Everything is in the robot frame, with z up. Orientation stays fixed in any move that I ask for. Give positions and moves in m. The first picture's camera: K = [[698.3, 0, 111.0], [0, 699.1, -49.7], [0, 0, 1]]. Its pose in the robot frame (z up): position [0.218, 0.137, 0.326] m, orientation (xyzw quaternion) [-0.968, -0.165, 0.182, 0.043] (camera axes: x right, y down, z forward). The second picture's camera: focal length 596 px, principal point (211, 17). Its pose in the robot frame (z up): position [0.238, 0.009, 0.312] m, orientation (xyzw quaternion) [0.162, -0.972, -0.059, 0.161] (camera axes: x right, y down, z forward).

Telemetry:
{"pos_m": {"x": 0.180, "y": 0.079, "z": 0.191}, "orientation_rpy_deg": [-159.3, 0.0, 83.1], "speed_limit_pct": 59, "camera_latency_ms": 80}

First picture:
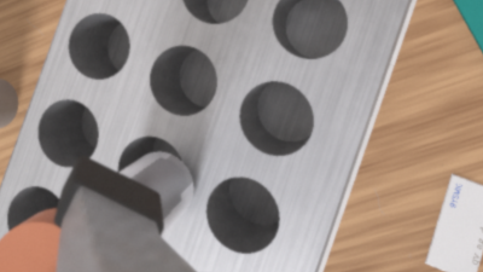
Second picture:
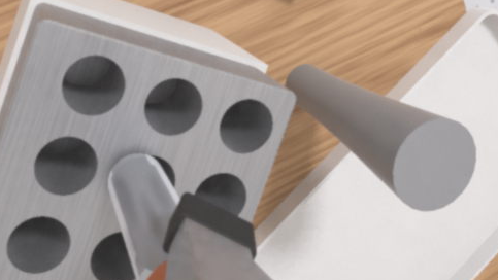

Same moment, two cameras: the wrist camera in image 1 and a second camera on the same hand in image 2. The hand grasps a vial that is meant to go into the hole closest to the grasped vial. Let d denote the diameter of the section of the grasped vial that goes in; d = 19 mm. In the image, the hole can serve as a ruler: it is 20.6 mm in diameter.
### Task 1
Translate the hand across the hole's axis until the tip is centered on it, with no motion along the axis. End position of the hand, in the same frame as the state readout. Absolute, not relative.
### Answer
{"x": 0.175, "y": 0.080, "z": 0.191}
